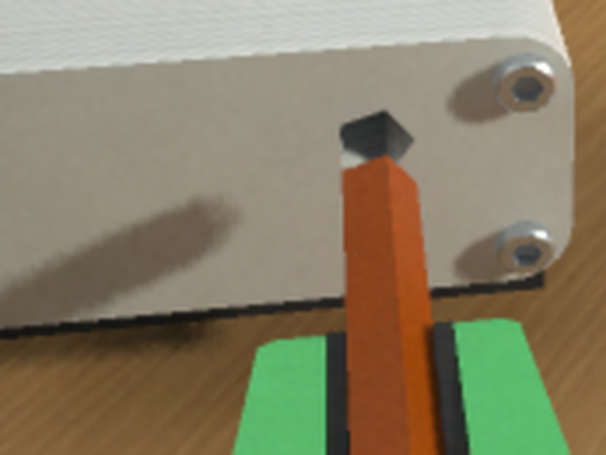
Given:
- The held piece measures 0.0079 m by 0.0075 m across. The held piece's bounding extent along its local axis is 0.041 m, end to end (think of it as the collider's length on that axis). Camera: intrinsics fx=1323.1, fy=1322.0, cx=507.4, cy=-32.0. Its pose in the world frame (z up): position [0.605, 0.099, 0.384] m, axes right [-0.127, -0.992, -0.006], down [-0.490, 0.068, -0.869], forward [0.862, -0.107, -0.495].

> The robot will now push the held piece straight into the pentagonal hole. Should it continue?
Yes. It's lined up and straight, so push it straight in.
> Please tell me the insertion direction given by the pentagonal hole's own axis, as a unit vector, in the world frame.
[1.00, 0.00, 0.00]
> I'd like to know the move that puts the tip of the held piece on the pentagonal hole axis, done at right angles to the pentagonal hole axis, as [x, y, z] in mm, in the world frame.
[0.0, -0.1, 0.0]
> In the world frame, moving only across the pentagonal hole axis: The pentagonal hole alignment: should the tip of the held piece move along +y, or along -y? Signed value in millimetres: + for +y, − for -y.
0
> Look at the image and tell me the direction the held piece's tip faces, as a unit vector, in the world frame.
[1.00, 0.00, 0.00]
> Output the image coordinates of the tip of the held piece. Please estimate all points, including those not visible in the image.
(376, 183)
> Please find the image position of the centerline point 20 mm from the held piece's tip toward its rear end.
(385, 324)
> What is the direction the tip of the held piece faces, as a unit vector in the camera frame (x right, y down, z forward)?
[-0.13, -0.49, 0.86]
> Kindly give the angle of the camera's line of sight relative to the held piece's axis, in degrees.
38.6
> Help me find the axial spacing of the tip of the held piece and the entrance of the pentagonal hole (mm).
7
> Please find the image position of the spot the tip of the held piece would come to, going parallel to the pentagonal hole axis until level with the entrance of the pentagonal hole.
(373, 143)
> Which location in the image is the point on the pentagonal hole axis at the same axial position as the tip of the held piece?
(376, 183)
